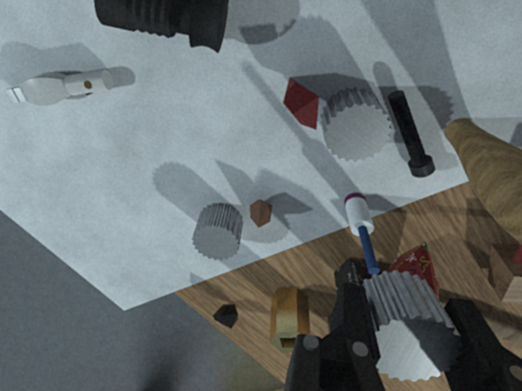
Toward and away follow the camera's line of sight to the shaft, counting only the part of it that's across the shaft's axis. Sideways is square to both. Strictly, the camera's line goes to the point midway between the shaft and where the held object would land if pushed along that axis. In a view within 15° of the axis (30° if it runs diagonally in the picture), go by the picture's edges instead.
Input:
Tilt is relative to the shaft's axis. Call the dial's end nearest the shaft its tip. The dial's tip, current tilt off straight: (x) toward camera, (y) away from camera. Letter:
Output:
y
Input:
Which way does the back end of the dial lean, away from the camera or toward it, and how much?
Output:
Toward the camera, 10 degrees.
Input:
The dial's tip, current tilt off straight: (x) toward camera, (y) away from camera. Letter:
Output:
y
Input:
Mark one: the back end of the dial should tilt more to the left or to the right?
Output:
left
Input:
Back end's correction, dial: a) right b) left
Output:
b
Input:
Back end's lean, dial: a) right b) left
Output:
a
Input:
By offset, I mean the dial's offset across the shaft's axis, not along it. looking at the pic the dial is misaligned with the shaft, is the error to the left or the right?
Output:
to the right
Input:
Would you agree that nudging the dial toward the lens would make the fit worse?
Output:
Yes
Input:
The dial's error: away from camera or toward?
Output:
Toward the camera.
